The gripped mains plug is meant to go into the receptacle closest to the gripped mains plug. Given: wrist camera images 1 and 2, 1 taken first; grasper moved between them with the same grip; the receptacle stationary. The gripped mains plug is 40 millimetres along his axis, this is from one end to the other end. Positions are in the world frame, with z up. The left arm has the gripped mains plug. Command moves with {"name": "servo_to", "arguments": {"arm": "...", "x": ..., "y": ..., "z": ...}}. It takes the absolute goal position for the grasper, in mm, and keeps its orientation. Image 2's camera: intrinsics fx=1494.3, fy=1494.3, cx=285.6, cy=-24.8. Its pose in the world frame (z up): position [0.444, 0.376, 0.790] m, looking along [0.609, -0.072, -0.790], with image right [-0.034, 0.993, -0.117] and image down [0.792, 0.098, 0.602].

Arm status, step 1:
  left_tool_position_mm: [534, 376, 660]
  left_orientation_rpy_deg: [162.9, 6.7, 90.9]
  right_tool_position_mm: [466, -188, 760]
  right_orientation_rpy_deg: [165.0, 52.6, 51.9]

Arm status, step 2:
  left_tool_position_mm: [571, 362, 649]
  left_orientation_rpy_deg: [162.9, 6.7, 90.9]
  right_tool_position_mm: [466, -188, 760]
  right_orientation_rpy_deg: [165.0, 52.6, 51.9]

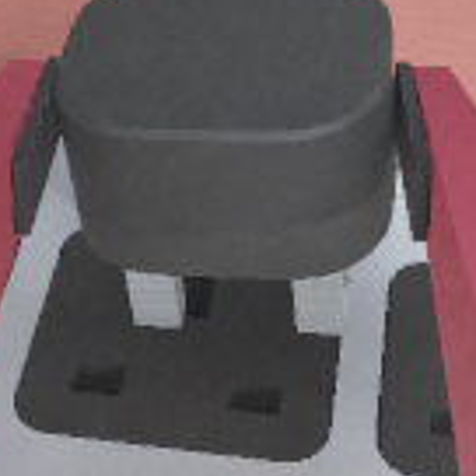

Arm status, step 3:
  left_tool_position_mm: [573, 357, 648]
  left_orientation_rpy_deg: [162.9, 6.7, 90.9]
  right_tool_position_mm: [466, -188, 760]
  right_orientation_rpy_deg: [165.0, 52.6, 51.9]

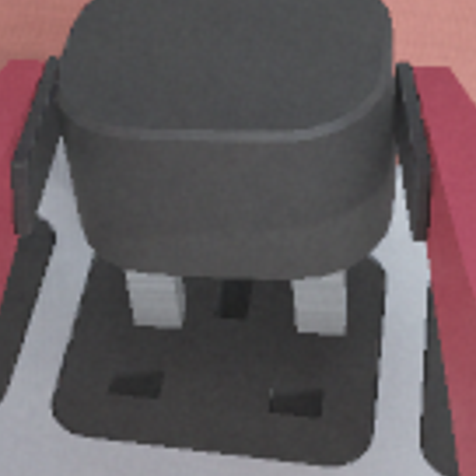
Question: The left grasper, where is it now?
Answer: [573, 357, 648]
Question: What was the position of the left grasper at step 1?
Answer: [534, 376, 660]
